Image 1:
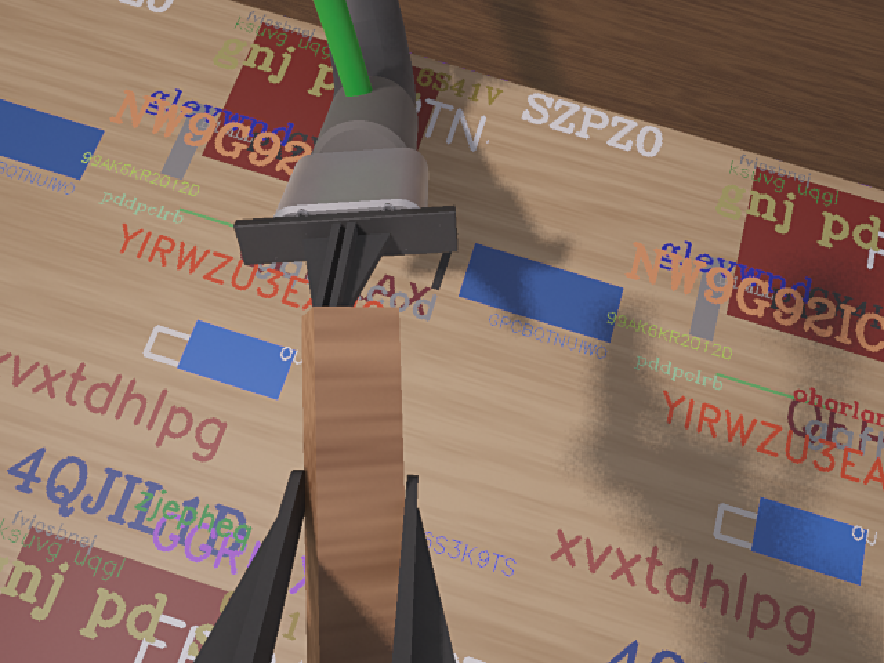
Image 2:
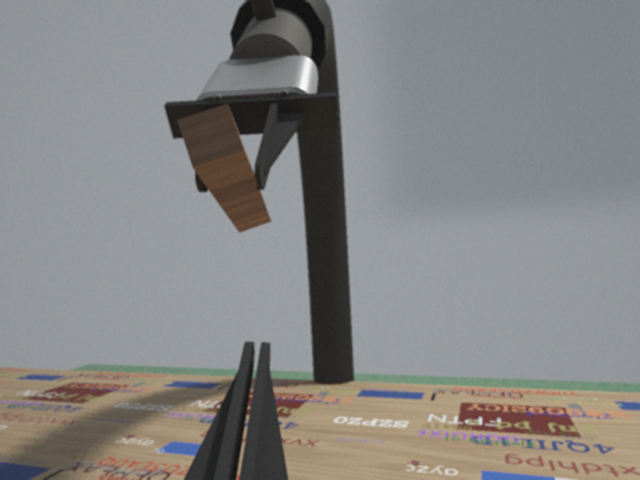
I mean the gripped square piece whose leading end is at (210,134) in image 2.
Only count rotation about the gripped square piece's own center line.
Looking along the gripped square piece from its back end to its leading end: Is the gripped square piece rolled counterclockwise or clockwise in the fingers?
clockwise
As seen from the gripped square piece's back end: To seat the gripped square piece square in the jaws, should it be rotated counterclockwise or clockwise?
counterclockwise
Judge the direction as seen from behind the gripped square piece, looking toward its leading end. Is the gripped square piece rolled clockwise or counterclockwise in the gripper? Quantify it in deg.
18.6° clockwise
